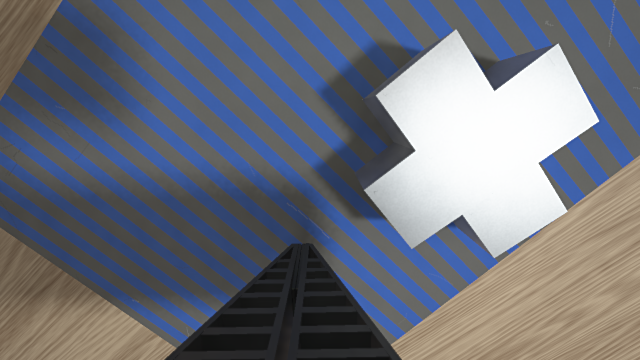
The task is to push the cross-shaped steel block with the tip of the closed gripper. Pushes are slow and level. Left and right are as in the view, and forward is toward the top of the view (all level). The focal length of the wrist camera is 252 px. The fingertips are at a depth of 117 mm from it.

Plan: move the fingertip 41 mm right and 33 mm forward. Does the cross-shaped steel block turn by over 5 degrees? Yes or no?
No

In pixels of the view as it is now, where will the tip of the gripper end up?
(395, 186)

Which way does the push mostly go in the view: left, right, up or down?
right

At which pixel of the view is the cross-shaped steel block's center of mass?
(456, 151)

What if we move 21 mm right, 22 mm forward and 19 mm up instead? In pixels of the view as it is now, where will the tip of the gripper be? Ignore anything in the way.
(353, 230)
